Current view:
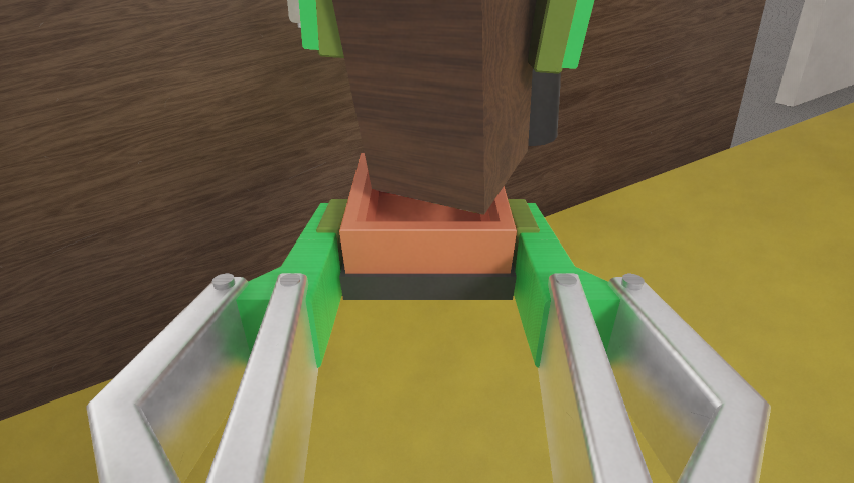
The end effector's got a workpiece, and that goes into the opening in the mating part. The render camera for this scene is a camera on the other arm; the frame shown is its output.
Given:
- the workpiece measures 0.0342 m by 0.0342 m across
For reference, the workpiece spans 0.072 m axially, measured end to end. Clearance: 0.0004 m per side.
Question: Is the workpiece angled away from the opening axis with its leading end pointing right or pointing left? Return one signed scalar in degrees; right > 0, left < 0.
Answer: 5
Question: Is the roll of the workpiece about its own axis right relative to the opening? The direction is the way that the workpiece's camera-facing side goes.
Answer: no
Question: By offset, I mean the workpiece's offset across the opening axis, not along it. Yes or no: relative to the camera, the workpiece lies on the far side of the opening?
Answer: No
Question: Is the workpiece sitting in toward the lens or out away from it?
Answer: in
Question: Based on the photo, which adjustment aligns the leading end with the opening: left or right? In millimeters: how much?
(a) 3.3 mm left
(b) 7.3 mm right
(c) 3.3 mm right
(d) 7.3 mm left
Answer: d
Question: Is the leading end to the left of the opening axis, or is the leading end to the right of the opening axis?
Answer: right
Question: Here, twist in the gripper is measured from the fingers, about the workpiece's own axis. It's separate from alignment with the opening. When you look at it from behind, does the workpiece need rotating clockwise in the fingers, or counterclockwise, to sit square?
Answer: counterclockwise
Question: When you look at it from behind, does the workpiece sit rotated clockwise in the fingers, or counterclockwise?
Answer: clockwise
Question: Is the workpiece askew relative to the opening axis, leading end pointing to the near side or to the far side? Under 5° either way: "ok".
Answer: ok
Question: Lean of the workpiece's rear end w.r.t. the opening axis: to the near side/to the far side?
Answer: near side
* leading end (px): [452, 172]
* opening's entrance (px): [427, 185]
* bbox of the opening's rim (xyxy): [364, 159, 491, 217]
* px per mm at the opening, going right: 3.3
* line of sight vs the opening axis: 60°
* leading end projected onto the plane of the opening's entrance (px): [451, 189]
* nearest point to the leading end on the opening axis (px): [427, 168]
